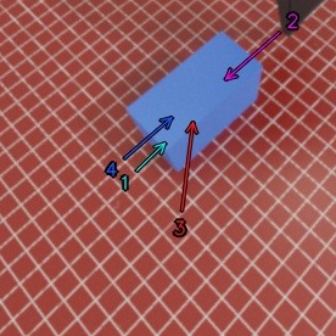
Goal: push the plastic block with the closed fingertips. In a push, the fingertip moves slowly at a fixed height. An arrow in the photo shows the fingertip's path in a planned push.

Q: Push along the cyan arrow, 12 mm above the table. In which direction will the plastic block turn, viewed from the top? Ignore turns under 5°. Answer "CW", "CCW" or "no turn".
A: no turn
